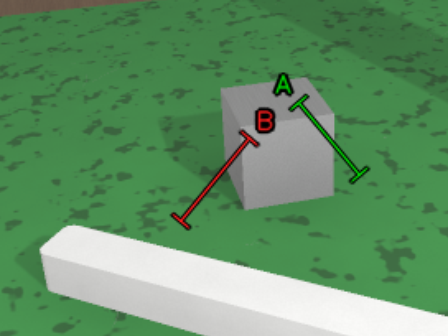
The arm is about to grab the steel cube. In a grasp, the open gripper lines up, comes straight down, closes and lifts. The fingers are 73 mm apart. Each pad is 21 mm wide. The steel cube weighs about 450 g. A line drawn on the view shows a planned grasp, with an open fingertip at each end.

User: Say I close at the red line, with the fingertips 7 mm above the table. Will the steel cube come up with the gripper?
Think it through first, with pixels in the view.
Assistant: Open fingertips: (180, 221) and (249, 138)
Way in: clear.
The fingers overlap it by 31 mm from their tips.
They only catch its edge, so the first finger pushes it aside.
Answer: No.
